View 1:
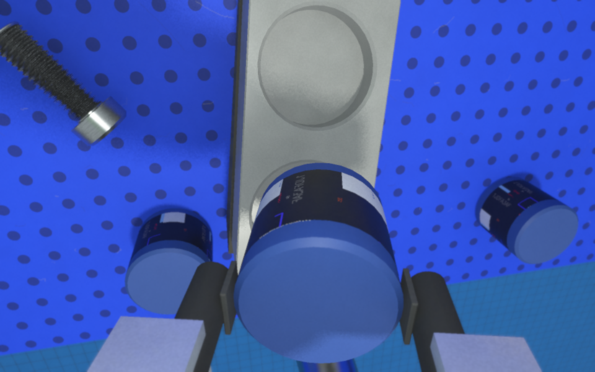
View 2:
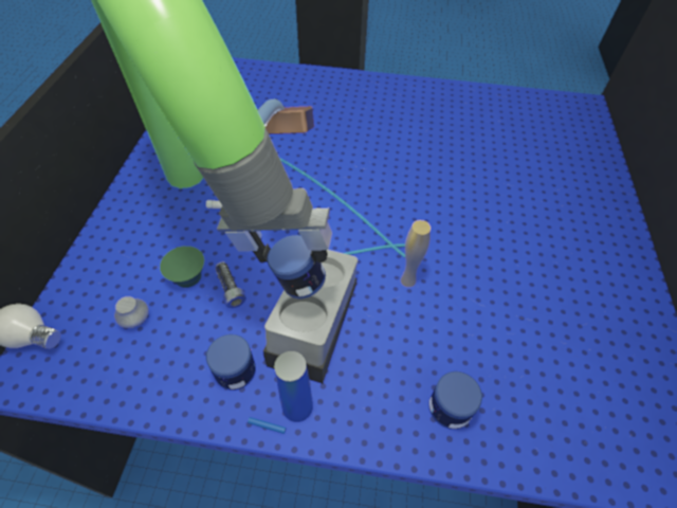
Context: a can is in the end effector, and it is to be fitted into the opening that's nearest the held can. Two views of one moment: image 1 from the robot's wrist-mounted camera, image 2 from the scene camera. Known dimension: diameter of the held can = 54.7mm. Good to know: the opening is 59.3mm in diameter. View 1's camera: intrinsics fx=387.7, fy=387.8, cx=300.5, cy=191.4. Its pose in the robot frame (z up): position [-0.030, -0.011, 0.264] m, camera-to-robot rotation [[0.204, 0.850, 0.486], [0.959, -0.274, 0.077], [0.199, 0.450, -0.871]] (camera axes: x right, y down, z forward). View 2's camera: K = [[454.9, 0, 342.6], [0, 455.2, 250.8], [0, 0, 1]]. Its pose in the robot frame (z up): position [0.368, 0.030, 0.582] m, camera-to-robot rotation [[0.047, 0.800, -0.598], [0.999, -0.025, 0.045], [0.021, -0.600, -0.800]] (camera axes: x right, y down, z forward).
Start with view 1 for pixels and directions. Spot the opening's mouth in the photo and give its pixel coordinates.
(305, 214)
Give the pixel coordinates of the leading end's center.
(320, 216)
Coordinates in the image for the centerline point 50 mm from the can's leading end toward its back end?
(317, 299)
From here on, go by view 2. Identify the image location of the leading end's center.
(304, 280)
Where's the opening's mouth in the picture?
(303, 311)
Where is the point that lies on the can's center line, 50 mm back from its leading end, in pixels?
(291, 256)
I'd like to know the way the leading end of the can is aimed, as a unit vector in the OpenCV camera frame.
[0.24, 0.59, 0.77]
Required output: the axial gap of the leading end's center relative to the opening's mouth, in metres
0.0422 m
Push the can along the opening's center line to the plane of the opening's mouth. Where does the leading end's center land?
(304, 303)
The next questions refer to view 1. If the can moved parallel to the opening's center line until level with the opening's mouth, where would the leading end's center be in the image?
(299, 191)
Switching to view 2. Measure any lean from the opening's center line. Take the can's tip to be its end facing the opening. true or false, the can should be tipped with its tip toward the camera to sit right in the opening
true
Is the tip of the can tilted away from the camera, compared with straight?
Yes
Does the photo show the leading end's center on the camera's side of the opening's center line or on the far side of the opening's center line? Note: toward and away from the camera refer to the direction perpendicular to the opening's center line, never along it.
far side
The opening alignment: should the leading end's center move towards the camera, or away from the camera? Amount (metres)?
towards, 0.0142 m
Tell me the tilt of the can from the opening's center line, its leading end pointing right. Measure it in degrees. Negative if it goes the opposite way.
19
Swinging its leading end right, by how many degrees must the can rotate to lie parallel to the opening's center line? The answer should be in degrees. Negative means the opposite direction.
-19
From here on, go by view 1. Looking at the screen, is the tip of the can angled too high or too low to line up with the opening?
Too high
